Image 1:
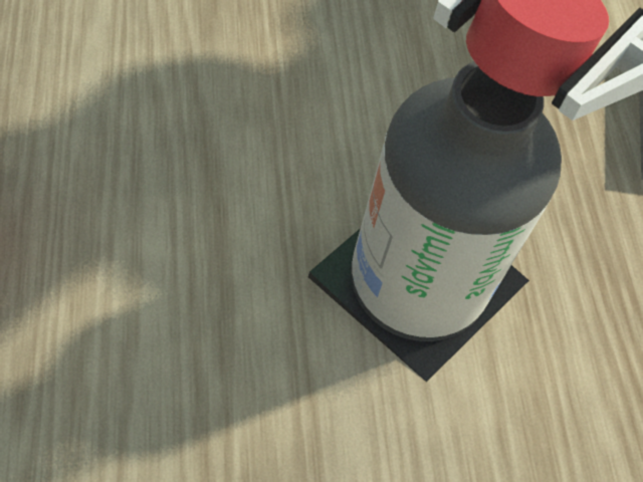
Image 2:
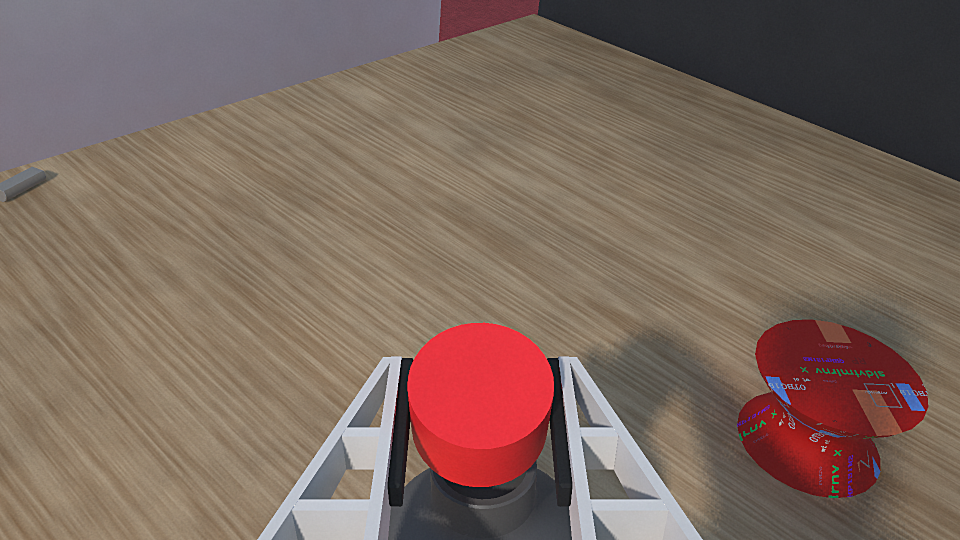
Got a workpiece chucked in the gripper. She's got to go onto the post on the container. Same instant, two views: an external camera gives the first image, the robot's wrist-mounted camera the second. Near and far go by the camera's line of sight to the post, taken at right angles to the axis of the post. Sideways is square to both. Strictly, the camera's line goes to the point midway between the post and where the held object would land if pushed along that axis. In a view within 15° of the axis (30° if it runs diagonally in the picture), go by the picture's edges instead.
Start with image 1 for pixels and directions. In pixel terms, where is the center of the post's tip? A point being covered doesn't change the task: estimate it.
[498, 94]

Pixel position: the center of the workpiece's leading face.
[521, 56]

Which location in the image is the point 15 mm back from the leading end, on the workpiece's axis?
[547, 6]

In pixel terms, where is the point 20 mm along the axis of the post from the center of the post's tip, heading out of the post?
[520, 43]

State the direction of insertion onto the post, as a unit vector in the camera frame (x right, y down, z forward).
[-0.09, 0.47, 0.88]

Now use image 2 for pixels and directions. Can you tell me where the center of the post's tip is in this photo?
[483, 463]

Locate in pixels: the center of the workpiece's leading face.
[479, 424]

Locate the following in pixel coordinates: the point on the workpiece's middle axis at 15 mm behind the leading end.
[480, 386]

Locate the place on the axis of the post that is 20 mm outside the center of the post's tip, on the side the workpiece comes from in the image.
[483, 399]

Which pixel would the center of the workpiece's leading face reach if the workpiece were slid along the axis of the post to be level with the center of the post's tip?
[479, 469]

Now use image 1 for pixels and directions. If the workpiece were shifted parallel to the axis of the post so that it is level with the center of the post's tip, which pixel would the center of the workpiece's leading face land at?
[505, 92]

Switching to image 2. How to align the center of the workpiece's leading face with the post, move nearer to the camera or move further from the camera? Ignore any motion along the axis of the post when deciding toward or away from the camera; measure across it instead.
further

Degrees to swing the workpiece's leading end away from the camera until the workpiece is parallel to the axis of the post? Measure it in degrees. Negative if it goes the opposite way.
-15

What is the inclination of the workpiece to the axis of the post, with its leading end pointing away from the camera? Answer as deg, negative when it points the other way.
15
